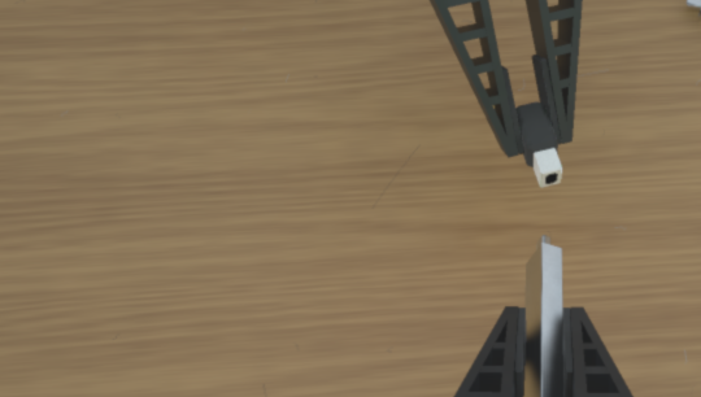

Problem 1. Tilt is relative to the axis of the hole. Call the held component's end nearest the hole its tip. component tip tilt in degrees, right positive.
14

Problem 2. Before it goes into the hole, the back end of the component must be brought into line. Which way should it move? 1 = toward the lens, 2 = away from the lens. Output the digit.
2

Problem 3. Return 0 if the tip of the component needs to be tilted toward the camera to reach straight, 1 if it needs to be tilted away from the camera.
0

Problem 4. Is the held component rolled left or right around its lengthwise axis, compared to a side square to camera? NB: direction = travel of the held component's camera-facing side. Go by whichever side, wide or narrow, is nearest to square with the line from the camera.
right

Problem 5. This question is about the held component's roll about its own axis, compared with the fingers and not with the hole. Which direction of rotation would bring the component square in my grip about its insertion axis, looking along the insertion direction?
Counterclockwise

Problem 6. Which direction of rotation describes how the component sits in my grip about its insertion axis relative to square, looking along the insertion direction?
Clockwise

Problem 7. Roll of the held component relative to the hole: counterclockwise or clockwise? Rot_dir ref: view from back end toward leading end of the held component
clockwise
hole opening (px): (551, 178)
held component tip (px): (543, 239)
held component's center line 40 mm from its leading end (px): (543, 370)
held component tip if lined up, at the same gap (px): (569, 228)
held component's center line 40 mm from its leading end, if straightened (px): (591, 378)
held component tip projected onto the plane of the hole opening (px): (526, 188)
